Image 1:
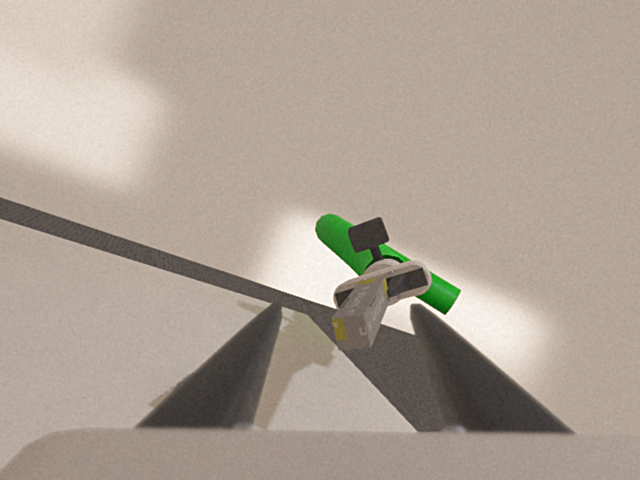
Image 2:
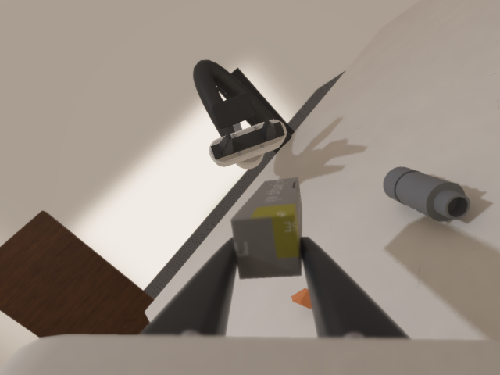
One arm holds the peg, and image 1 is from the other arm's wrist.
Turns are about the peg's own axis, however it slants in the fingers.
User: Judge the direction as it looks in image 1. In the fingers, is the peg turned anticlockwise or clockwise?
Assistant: Clockwise
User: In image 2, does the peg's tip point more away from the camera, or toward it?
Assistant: Away
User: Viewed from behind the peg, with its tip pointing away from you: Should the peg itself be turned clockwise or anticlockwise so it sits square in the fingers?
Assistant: Clockwise
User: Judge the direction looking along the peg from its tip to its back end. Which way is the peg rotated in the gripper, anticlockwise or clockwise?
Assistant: Clockwise
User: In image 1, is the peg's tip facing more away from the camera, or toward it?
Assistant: Toward
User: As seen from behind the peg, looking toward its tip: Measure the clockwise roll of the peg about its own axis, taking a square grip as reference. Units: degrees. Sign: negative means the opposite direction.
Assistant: -7
